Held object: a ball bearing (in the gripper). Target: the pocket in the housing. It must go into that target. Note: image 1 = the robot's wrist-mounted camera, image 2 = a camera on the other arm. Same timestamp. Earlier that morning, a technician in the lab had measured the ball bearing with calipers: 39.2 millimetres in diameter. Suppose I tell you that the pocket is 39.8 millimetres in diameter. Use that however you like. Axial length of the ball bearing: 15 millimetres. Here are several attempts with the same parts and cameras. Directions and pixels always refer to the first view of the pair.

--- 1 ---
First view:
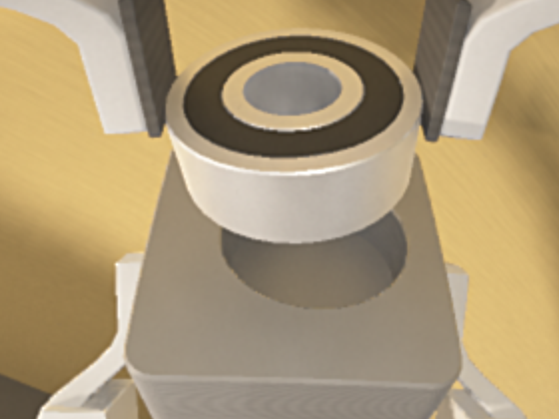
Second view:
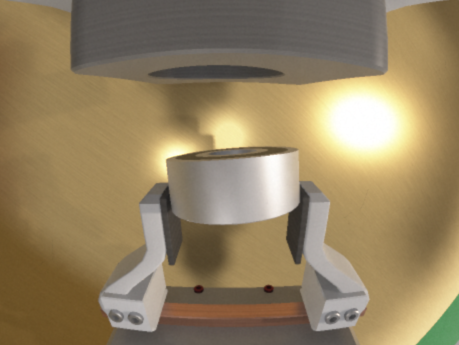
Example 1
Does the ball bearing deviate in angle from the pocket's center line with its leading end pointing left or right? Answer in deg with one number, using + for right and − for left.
5
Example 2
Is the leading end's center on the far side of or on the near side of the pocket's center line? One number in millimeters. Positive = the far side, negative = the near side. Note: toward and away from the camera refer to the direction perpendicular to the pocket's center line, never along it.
-4.1
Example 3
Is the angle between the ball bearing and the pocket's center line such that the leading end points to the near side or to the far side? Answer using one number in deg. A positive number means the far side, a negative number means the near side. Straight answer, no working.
7
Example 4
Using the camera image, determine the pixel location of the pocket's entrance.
[315, 233]

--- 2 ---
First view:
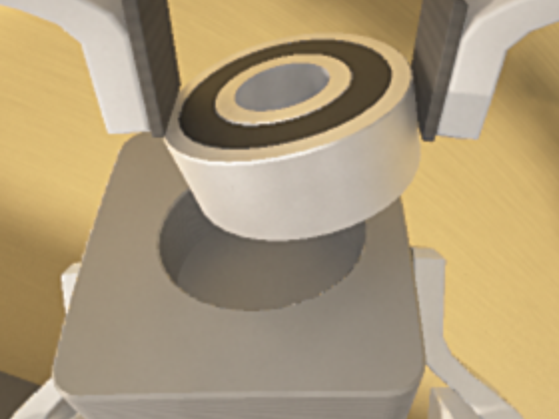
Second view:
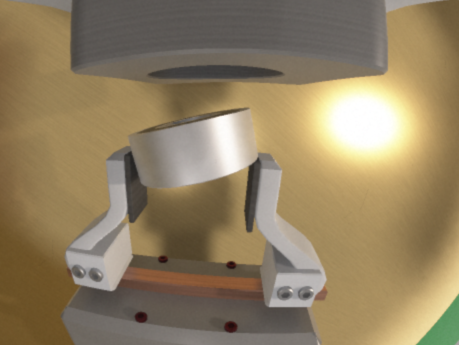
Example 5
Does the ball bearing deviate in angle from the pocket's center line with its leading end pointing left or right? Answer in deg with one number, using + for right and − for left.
11
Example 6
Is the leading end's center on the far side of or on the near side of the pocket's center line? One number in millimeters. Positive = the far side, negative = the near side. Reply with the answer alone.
1.5
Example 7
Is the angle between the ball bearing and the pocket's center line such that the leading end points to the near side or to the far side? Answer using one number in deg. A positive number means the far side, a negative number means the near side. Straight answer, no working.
-1
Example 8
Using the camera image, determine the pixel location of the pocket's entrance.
[260, 225]

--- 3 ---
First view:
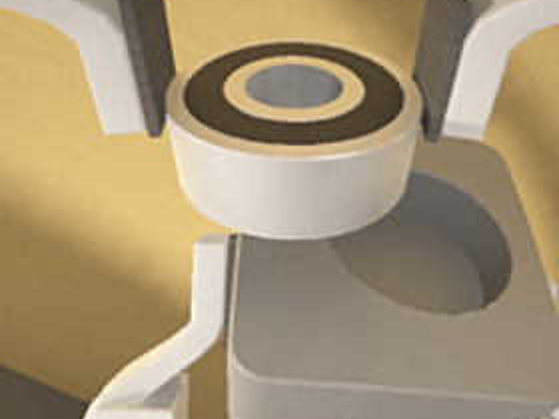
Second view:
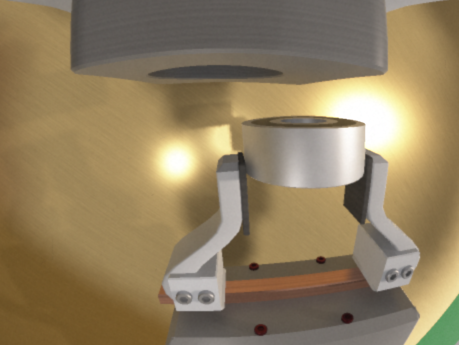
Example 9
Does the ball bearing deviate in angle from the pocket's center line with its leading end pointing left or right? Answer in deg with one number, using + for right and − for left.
5
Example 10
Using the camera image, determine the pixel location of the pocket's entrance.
[423, 230]

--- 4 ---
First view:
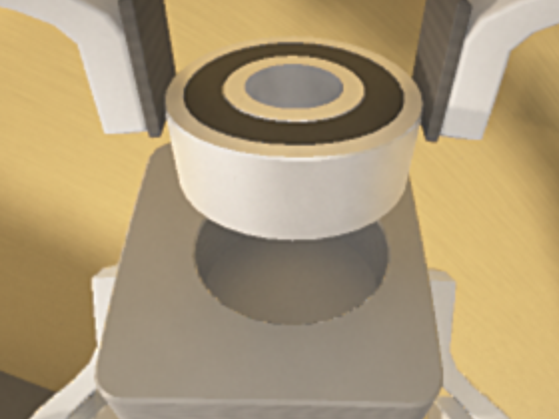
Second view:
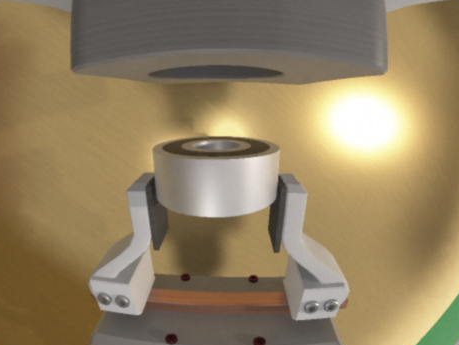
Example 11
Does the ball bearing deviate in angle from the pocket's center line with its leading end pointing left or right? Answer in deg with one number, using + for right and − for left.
0
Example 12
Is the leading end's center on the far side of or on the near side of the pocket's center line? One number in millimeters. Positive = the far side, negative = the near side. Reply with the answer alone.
0.0
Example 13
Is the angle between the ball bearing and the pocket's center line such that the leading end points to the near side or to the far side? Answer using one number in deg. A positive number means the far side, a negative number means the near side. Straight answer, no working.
0
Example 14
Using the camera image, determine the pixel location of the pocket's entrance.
[291, 243]

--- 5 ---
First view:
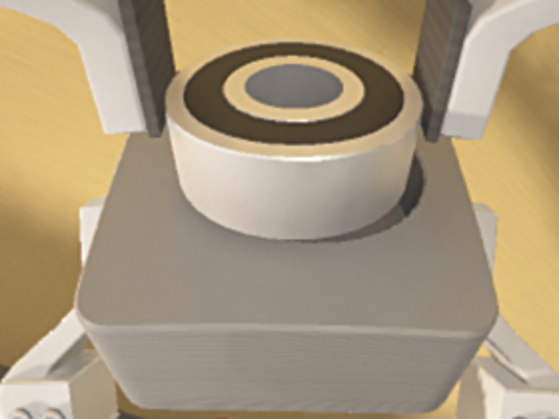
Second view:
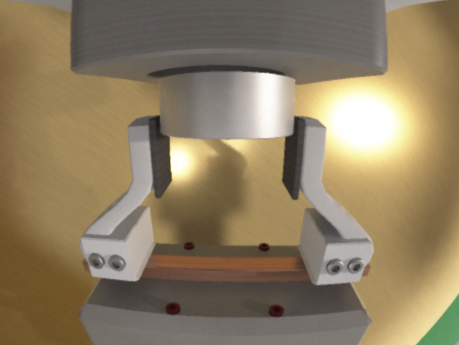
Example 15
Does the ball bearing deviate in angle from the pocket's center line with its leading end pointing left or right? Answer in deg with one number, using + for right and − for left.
0
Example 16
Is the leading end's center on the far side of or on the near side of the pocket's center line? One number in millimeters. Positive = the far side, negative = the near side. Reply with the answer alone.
-1.9
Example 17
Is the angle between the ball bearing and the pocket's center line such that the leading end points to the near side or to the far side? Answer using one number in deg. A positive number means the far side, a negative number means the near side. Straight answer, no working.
0
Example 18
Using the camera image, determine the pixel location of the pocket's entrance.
[312, 161]
